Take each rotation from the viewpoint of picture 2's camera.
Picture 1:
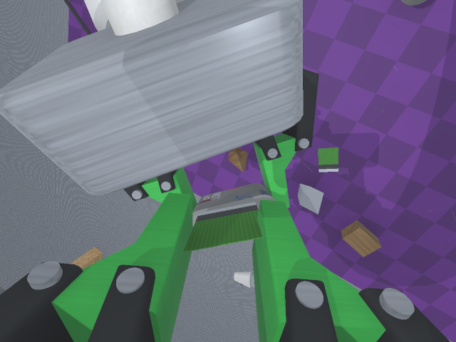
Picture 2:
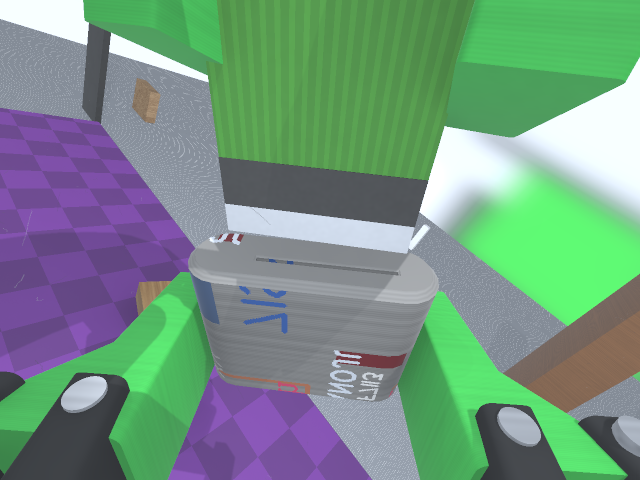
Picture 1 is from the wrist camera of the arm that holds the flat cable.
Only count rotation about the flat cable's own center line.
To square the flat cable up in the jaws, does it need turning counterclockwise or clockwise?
clockwise
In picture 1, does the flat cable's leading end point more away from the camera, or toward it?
away
